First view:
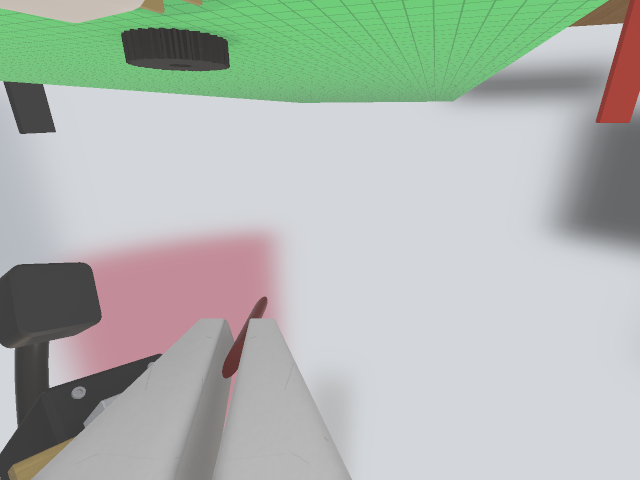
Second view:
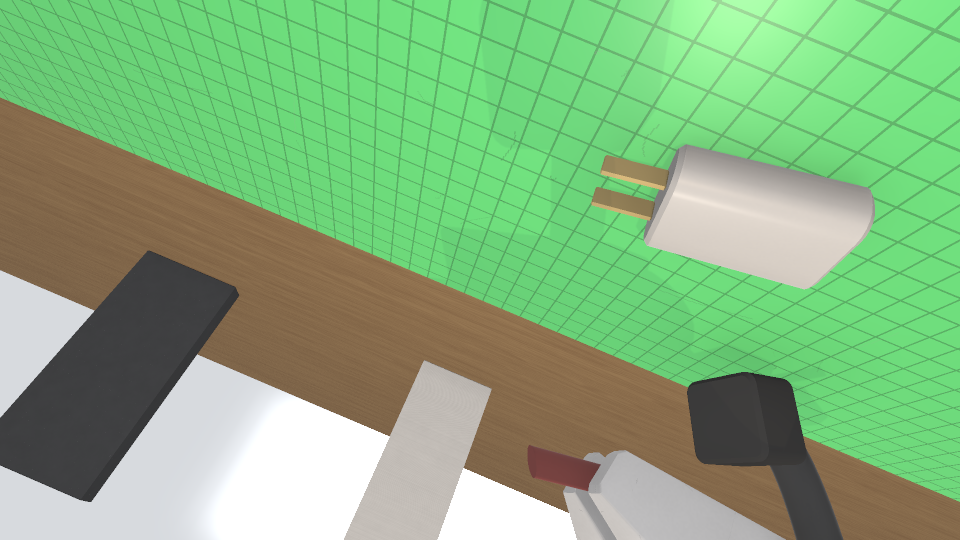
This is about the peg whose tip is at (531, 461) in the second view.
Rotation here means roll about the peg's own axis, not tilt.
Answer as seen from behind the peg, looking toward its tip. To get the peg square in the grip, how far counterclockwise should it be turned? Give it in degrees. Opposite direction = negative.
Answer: 28
